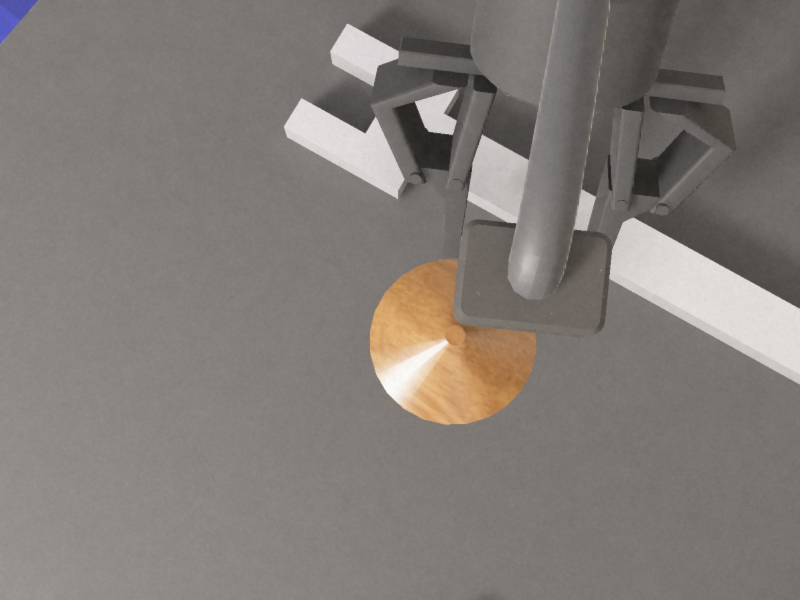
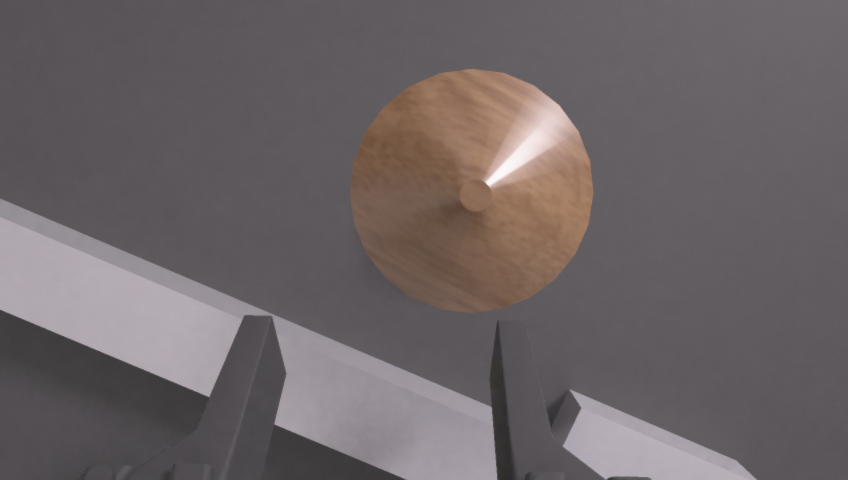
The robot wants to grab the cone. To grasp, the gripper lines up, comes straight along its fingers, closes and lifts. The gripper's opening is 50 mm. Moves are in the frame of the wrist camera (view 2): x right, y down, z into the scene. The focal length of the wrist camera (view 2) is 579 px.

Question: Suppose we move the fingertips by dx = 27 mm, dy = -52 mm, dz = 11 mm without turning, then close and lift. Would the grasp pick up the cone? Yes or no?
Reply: No
